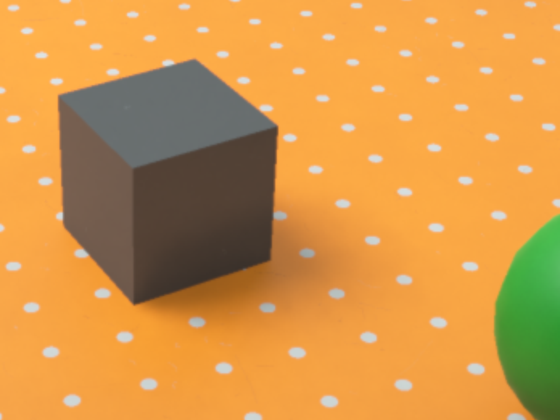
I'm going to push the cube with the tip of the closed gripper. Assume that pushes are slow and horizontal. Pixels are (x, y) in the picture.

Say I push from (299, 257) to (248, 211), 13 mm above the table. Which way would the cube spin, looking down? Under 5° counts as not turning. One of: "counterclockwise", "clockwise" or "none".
counterclockwise
